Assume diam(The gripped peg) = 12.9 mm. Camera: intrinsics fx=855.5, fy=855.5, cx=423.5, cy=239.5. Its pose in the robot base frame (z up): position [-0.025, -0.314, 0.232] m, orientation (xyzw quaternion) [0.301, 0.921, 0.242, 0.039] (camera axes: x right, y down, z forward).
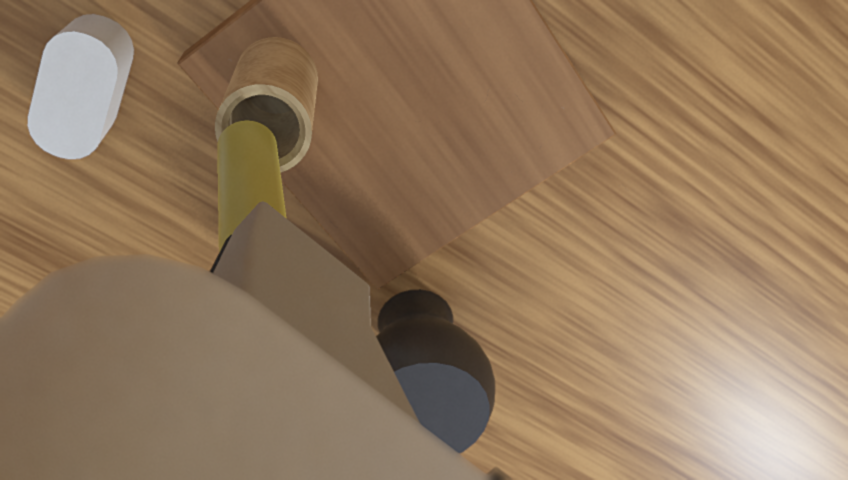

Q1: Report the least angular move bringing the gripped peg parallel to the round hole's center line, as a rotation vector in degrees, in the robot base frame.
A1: [10, 2, 0]
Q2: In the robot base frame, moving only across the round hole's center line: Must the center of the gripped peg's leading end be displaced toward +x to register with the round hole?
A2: no
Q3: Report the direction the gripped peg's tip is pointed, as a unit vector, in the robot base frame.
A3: [0.04, -0.17, -0.99]
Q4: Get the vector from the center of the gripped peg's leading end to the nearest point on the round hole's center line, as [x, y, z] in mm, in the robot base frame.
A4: [-4.7, -0.1, 0.0]
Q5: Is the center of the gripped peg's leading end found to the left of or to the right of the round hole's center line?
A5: left
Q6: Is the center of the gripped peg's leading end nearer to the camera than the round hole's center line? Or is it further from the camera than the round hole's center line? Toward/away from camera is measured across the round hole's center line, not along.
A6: further
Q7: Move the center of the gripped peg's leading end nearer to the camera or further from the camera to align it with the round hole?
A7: nearer
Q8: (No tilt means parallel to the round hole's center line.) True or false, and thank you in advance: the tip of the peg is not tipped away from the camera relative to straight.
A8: True
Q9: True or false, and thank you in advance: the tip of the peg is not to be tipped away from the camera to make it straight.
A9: False
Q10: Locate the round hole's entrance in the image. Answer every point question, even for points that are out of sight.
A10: [263, 130]
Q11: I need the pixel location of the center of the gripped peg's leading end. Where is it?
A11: [247, 144]
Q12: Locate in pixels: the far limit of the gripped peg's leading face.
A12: [241, 164]
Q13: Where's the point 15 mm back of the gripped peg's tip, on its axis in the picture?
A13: [249, 178]
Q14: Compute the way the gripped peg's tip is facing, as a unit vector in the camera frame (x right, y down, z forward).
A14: [-0.20, -0.56, 0.80]
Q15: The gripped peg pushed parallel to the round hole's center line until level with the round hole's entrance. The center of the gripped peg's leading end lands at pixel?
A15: [247, 142]
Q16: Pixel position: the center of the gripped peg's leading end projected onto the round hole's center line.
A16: [263, 132]
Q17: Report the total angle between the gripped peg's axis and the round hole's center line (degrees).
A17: 10
